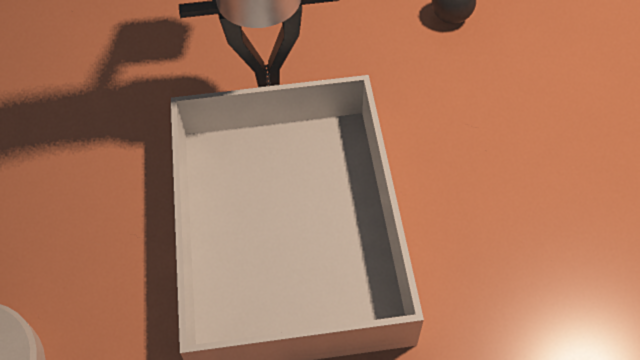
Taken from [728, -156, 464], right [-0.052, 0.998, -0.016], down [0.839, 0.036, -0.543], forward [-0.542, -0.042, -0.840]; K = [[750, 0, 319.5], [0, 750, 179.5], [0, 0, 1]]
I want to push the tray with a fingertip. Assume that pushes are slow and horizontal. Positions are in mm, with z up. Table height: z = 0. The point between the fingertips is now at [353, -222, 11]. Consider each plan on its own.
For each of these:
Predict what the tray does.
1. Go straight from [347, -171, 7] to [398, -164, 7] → It slides, and turns clockwise by about 5° (seen from above).
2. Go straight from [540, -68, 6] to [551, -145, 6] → It slides, and turns clockwise by about 15° (seen from above).
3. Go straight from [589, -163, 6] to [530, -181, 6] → It slides along with almost no turn.
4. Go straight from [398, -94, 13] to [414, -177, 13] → It slides, and turns counterclockwise by about 15° (seen from above).
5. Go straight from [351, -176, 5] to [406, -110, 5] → It slides, and turns clockwise by about 25° (seen from above).
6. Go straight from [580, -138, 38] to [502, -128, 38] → It slides, and turns counterclockwise by about 20° (seen from above).
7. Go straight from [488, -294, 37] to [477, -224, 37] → It slides along with almost no turn.
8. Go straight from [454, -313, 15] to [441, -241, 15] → It slides, and turns clockwise by about 15° (seen from above).
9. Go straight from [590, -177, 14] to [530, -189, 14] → It slides along with almost no turn.
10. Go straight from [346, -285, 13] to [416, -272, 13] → It slides, and turns counterclockwise by about 10° (seen from above).
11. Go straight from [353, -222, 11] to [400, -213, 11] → It slides along with almost no turn.
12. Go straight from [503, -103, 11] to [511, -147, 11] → It slides, and turns clockwise by about 15° (seen from above).
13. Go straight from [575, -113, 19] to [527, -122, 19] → It slides, and turns counterclockwise by about 10° (seen from above).
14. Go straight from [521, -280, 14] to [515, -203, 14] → It slides, and turns counterclockwise by about 25° (seen from above).
